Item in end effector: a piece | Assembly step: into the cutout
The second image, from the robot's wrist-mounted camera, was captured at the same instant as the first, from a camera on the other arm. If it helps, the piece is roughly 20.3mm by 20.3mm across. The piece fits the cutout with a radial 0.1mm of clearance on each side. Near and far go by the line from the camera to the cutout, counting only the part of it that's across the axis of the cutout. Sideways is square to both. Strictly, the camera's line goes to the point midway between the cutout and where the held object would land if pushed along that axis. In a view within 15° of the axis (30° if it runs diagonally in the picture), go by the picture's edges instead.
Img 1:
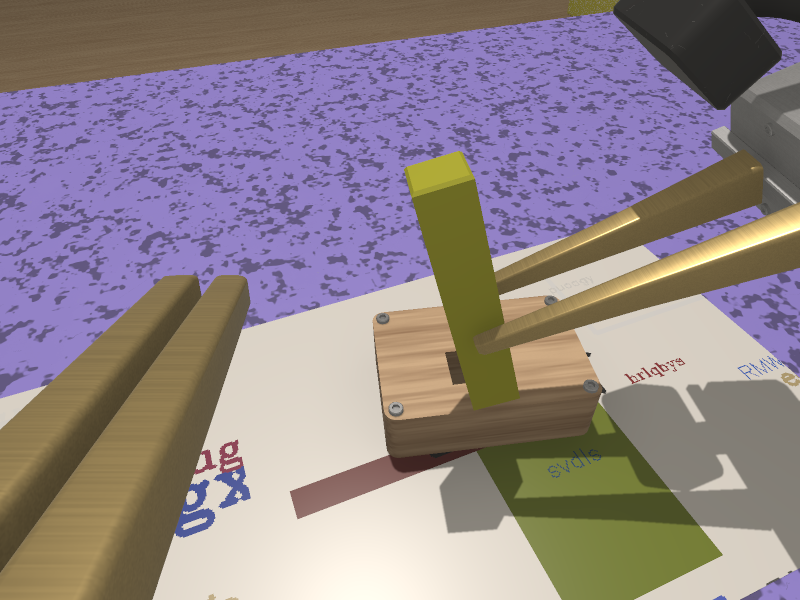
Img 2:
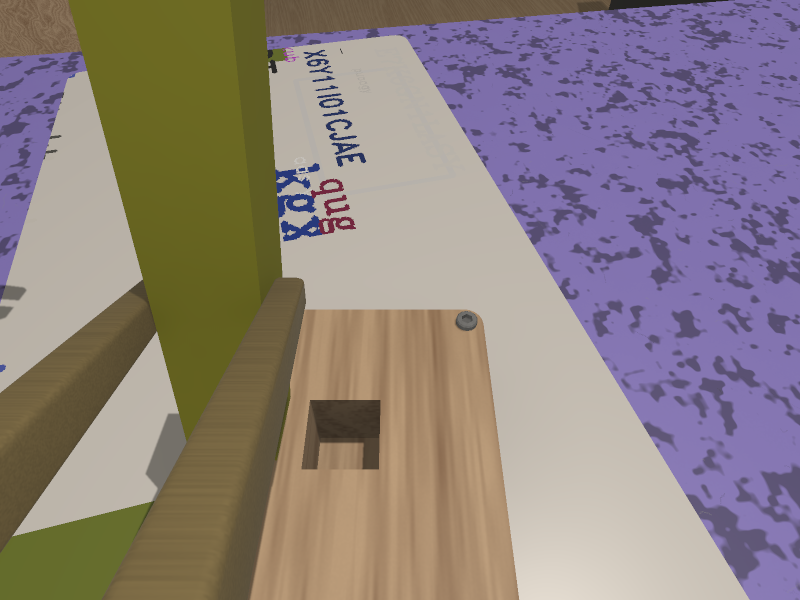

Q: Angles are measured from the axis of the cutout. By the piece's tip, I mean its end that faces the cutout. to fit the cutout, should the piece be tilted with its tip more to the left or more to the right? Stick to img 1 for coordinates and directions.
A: left

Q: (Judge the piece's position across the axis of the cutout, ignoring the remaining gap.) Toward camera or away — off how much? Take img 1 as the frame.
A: 21 mm toward the camera.

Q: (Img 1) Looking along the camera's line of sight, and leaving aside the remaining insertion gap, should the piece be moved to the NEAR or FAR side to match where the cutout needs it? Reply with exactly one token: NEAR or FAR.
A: FAR

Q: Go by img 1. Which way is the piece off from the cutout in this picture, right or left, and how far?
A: Right, 11 mm

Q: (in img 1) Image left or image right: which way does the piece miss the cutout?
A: Image right
